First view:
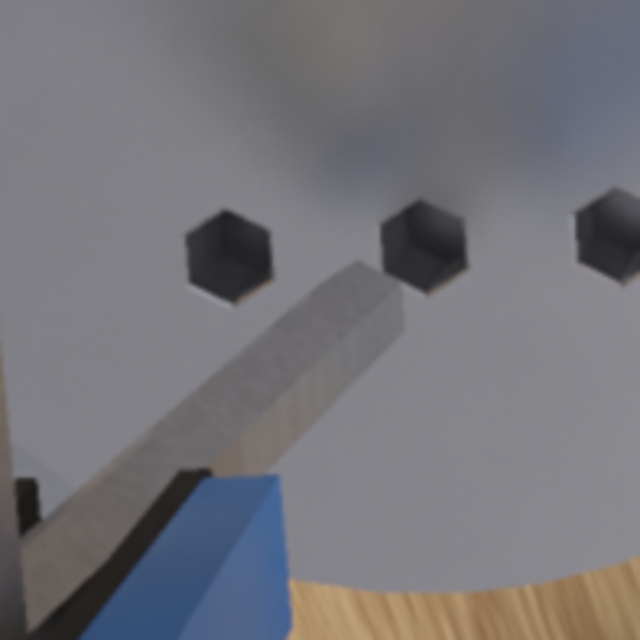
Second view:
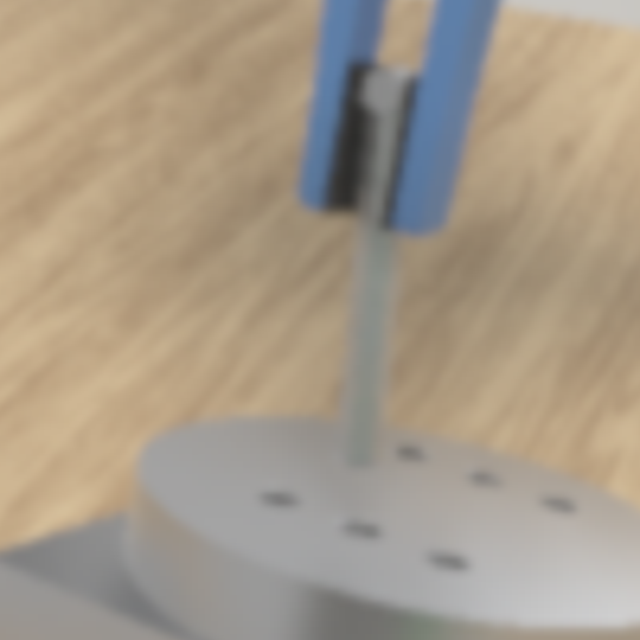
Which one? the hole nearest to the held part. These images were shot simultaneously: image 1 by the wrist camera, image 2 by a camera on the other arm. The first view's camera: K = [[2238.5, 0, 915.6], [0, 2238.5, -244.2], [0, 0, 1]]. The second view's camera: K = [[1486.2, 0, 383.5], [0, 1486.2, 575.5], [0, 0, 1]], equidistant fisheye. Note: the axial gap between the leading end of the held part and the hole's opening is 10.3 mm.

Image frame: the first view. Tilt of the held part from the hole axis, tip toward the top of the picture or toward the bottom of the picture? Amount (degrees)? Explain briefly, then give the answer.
Tip at [363, 306]
30 mm back along its center line: [183, 472]
If it were straight, that would be at [236, 459]
The difference has a component of 14.7 px toward the bottom of the picture
At about 16.58 px/mm, that's 14.7 / 16.58 = 0.9 mm
Its tail end leans asin(0.9 / 30) = 2° that way, so its tip points toward the top of the picture
So: Up, 2 deg

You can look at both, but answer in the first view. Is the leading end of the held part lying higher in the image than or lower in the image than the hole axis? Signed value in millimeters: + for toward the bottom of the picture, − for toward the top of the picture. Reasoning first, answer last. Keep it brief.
Tip at [363, 306], hole at [422, 247]
Gap along the axis ≈ 10.3 mm
Pushed straight in, it lands at [397, 265]
Its miss has a component of 18.2 px toward the bottom of the picture
Scale that way ≈ 12.8 px/mm
Offset = 18.2 / 12.8 = 1.4 mm
So: 1.4

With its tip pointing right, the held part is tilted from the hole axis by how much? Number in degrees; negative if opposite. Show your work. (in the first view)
Tip at [363, 306]
30 mm back along its center line: [183, 472]
If it were straight, that would be at [236, 459]
The difference has a component of 53.2 px left
At about 16.88 px/mm, that's 53.2 / 16.88 = 3.2 mm
Its tail end leans asin(3.2 / 30) = 6° that way, so its tip points right
So: 6
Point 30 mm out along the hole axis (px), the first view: [315, 377]
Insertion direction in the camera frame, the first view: [0.01, -0.06, 1.00]
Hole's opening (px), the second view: [360, 527]
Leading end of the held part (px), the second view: [358, 462]
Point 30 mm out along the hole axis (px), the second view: [400, 339]
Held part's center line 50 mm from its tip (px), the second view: [390, 129]
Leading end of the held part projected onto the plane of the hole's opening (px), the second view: [345, 525]

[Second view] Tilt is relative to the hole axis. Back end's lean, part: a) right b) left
b

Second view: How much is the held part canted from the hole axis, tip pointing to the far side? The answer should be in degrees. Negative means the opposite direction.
-1
